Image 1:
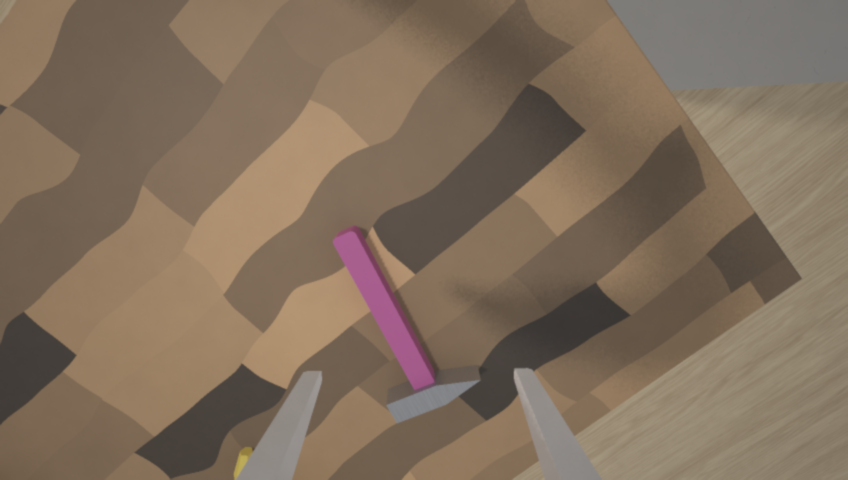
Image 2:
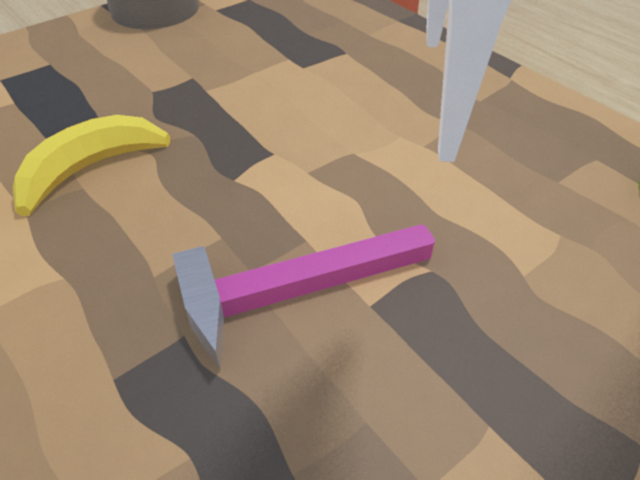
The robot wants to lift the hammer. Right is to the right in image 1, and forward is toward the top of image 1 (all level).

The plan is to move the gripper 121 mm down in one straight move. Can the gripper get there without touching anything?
Yes

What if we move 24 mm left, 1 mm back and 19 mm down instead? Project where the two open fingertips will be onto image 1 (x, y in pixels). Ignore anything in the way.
[280, 352] and [454, 350]

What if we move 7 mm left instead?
[304, 375] and [497, 372]

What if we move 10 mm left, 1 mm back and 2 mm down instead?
[299, 375] and [490, 372]

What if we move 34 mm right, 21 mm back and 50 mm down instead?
[405, 350] and [552, 348]
